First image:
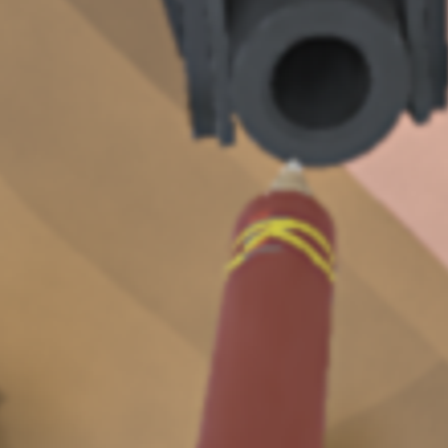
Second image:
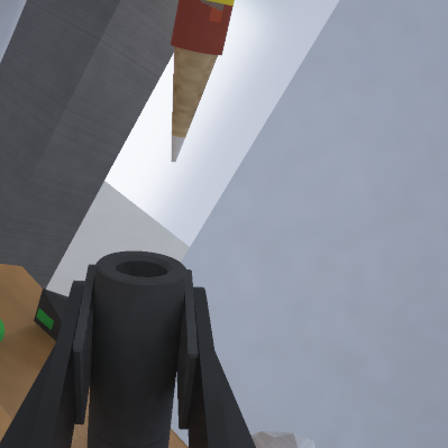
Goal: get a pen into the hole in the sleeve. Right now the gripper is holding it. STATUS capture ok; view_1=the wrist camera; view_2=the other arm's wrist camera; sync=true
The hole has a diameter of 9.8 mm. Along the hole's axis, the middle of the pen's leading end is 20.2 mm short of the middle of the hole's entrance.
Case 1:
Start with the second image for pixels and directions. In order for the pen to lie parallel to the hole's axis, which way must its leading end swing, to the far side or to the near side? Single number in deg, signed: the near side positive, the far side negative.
6
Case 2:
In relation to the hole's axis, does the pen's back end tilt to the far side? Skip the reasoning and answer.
no
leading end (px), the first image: [293, 165]
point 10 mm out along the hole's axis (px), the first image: [330, 128]
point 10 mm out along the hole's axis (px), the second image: [145, 214]
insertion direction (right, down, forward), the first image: [0.00, -0.57, 0.82]
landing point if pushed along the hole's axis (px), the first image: [278, 77]
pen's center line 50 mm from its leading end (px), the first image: [266, 394]
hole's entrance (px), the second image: [141, 265]
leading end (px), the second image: [173, 161]
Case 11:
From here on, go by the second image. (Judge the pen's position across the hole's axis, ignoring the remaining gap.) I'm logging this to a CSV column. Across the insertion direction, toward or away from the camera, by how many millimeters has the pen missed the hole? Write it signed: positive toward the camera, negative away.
1.3
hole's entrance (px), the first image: [321, 86]
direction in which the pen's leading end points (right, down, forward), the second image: [-0.18, 0.89, 0.42]
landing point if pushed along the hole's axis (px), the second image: [163, 269]
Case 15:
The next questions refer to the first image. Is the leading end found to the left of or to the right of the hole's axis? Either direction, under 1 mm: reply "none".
left
